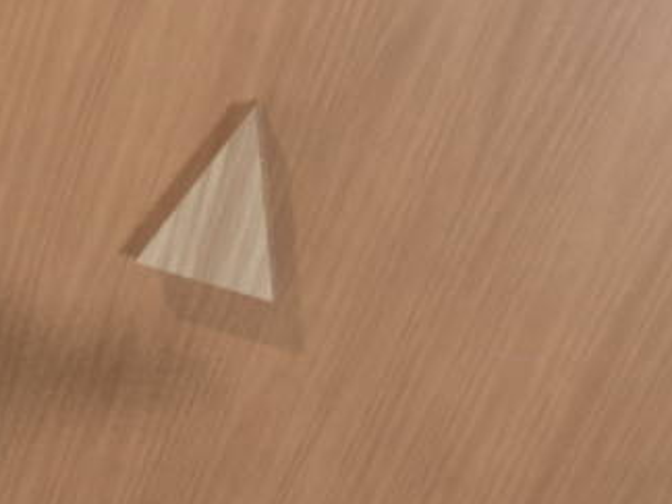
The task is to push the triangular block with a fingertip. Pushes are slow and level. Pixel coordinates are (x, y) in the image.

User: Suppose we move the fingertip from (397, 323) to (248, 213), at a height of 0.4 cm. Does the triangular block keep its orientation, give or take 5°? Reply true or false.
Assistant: true
